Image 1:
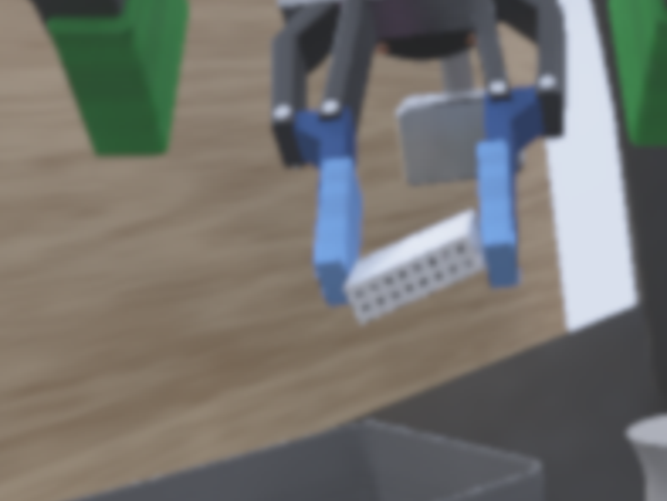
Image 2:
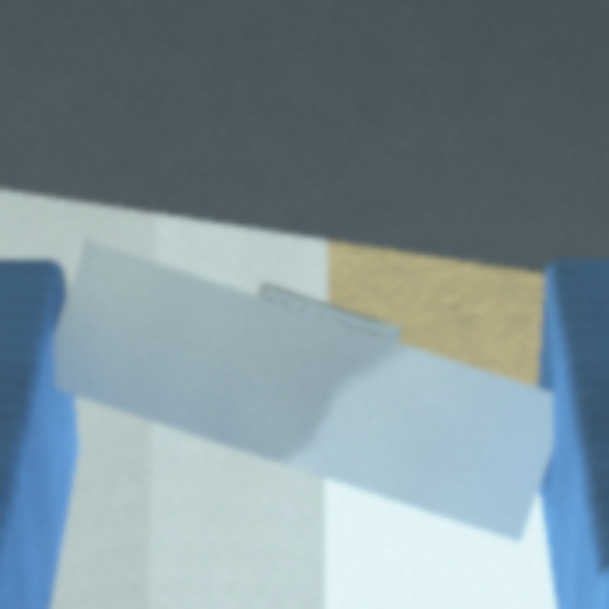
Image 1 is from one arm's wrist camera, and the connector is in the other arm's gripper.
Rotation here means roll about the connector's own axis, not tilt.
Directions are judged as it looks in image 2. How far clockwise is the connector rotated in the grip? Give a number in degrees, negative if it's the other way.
18.2
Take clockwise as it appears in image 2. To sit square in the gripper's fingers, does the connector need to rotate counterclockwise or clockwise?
Counterclockwise
